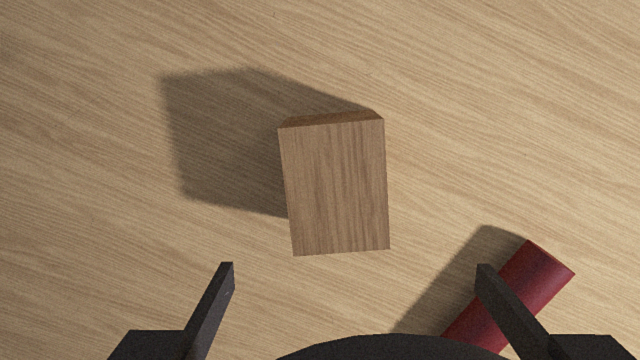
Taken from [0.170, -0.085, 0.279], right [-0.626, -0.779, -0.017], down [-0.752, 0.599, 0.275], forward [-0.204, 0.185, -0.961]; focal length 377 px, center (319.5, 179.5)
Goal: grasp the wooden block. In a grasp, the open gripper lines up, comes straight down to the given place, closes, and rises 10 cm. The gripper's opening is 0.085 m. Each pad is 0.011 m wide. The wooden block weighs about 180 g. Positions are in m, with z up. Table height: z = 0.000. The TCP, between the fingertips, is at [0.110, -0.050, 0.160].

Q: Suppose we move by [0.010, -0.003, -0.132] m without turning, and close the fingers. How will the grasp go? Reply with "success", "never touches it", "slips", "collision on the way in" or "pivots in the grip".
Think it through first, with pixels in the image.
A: Open fingertips: [273, 162] and [397, 163]
Their height above the table: 0.028 m
Way in: clear.
The fingers overlap it by 0.032 m from their tips.
Width at the pads: 0.063 m
Once gripped, the pads press on it about 5° from head-on.
Weight: about 180 g
Center of mass: [335, 178], 0.011 m horizontally from the middle of where it's gripped
The pads can hold that.
Answer: success

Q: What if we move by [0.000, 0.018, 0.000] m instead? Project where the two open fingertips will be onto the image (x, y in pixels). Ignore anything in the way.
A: [199, 300] and [433, 302]

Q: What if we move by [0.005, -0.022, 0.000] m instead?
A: [273, 229] and [522, 230]

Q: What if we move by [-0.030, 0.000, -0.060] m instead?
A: [299, 254] and [461, 255]

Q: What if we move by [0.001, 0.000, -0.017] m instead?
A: [242, 249] and [456, 250]
